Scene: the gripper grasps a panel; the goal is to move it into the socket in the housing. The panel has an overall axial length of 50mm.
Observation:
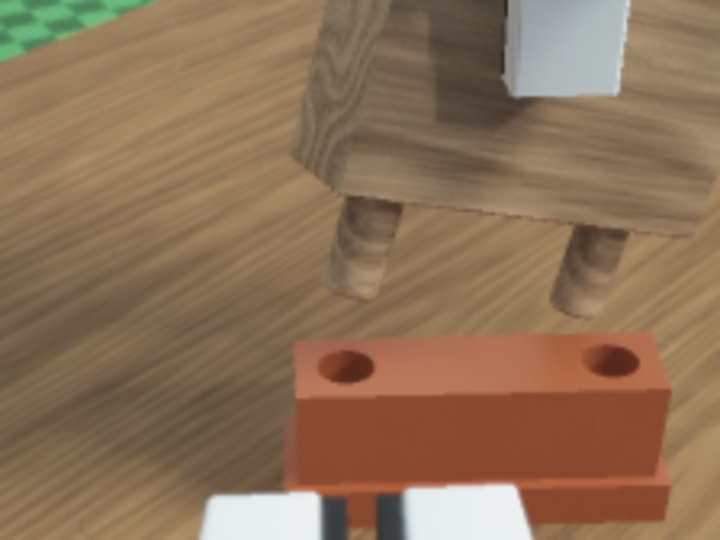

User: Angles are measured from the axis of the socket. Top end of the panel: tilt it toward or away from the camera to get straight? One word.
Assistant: toward
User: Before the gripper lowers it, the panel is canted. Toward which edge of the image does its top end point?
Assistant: Right
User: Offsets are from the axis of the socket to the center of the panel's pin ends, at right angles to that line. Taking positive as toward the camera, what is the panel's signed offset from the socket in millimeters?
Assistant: -1.8 mm
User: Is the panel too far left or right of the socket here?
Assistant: left
